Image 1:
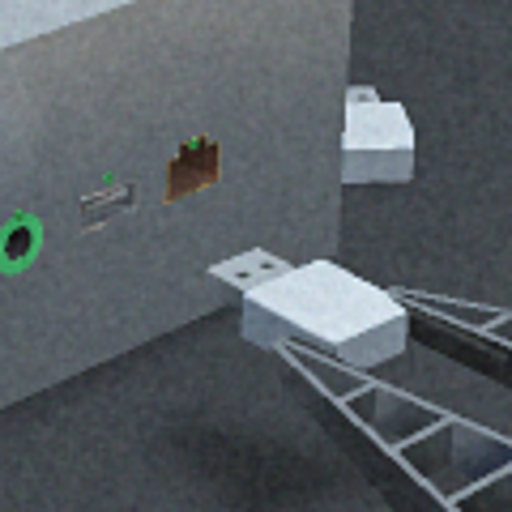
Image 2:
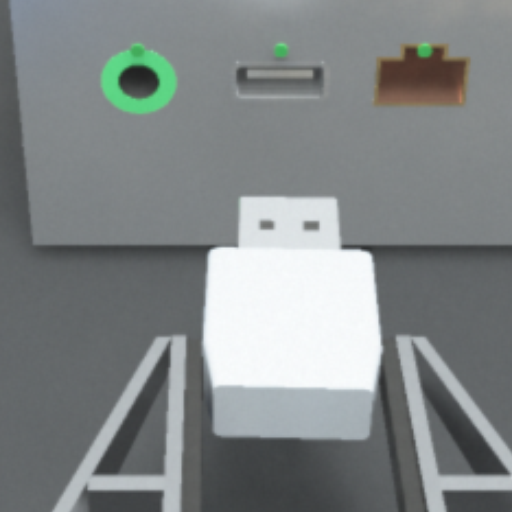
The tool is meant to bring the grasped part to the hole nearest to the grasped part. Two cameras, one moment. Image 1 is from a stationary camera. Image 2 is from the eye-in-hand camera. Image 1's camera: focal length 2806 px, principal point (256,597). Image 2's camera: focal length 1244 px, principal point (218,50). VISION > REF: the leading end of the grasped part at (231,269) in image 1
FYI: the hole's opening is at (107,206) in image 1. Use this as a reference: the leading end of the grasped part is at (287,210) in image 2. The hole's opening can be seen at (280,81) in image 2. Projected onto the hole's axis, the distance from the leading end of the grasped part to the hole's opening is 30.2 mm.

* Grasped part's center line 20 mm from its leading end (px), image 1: (315,315)
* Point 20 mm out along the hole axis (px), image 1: (189,247)
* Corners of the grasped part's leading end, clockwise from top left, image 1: (205,268), (257,246), (256,270), (204,292)
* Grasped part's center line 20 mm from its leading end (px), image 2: (290,324)
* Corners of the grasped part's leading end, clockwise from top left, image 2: (239,195), (337,197), (335,225), (239,223)
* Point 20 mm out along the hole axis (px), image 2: (286,162)
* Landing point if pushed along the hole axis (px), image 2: (277,82)
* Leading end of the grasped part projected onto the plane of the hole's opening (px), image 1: (106,207)
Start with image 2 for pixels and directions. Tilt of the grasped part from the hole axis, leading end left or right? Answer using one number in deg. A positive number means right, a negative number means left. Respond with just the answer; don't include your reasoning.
2
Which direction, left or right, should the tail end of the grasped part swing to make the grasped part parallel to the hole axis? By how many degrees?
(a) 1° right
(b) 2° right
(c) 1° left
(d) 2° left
b
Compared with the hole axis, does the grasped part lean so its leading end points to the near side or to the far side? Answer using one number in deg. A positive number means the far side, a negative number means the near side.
-1
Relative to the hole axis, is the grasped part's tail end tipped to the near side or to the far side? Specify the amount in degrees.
Far side, 1°
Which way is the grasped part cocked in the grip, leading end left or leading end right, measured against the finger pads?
Right
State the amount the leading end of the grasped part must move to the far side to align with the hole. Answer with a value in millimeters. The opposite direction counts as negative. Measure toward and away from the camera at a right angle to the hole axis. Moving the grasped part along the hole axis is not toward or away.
0.0
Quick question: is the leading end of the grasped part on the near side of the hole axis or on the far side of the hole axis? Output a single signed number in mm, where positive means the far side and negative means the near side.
0.0
